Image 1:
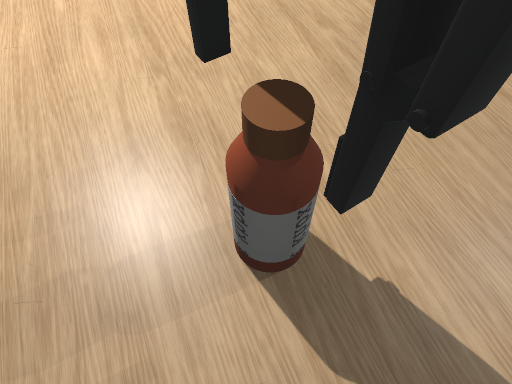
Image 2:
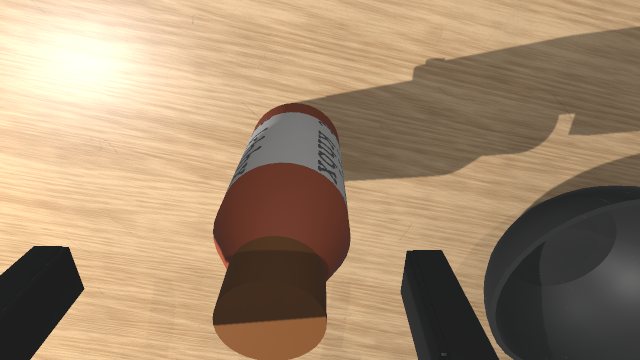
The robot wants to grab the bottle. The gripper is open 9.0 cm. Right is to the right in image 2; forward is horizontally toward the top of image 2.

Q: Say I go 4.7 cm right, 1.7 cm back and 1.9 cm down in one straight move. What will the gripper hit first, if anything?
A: The bottle
